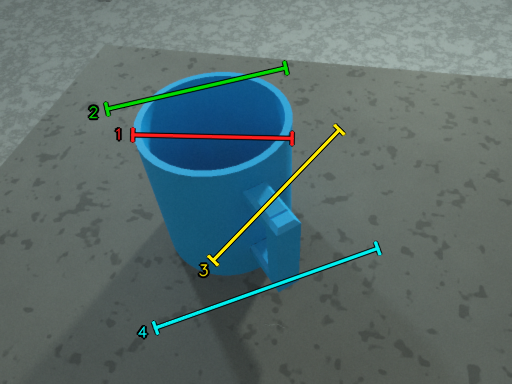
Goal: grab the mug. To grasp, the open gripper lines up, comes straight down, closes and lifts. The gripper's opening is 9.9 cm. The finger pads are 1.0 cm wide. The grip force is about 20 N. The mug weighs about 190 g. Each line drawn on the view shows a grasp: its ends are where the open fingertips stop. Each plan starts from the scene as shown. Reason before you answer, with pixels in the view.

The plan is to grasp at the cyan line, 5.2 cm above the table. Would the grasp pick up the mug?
Open fingertips: (155, 327) and (377, 248)
Way in: clear.
Between the pads: nothing. They close 0.7 cm to the side of it.
Answer: No.

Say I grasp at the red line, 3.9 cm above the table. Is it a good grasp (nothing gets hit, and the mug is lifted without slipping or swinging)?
Open fingertips: (132, 134) and (292, 138)
Way in: clear.
The fingers overlap it by 4.4 cm from their tips.
They meet a corner or a slope.
That's too steep for friction to hold.
Answer: No

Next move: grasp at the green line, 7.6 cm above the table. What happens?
Open fingertips: (107, 109) and (285, 67)
Way in: clear.
The fingers overlap it by 0.7 cm from their tips.
They only catch its edge, so the first finger pushes it aside.
Answer: A finger catches its edge, and pushes it aside.
